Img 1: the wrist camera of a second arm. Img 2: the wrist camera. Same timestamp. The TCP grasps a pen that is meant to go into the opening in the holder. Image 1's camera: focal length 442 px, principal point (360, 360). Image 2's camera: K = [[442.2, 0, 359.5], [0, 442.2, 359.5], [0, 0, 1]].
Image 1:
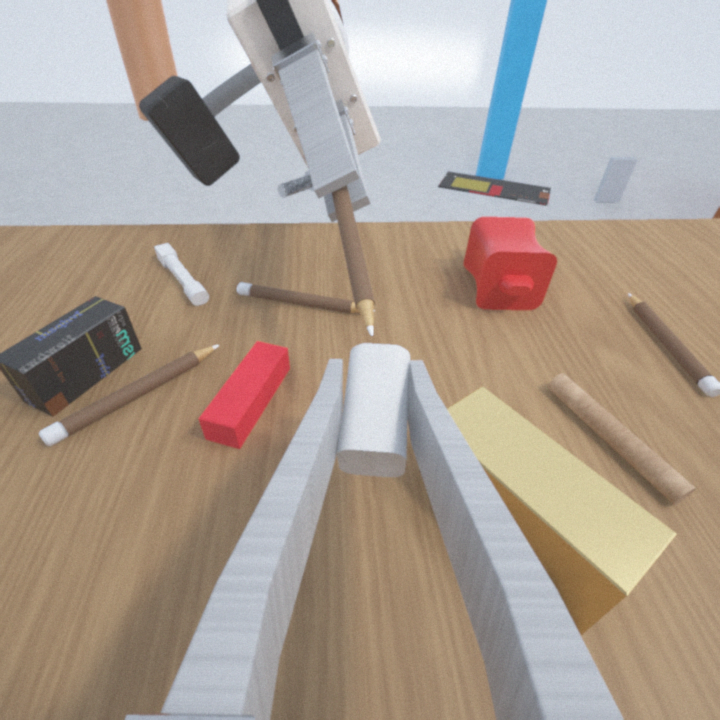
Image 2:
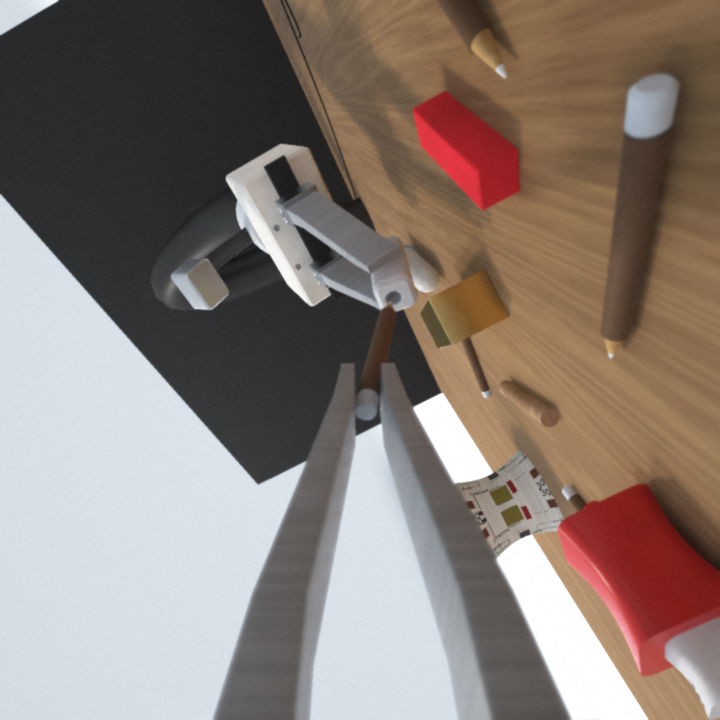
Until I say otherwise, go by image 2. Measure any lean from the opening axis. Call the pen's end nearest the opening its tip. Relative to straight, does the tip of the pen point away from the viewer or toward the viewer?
away

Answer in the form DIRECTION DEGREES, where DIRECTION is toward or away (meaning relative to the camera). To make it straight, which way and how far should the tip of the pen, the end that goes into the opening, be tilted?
toward 14

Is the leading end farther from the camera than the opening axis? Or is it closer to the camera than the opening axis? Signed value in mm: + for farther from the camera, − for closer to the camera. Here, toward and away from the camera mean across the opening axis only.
-4.2

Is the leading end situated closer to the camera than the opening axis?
yes

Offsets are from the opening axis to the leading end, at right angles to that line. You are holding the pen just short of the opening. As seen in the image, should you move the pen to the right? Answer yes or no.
Yes

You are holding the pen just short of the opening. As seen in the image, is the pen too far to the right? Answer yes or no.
No
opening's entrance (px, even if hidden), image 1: (382, 355)
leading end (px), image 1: (371, 335)
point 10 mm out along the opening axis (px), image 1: (383, 334)
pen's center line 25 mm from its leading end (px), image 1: (360, 283)
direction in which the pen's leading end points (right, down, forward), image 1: [0.17, 0.87, -0.47]
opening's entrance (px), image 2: (393, 298)
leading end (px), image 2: (390, 302)
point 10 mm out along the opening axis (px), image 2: (396, 310)
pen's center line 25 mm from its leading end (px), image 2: (385, 324)
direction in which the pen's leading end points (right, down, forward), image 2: [0.16, -0.52, 0.84]
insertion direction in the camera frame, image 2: [-0.06, -0.68, 0.73]
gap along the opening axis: 8.1 mm
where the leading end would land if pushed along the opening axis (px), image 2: (389, 292)
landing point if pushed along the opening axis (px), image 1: (370, 352)

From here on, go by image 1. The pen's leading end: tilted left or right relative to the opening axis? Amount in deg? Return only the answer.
16° right

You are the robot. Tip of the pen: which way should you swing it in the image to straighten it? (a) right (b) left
b
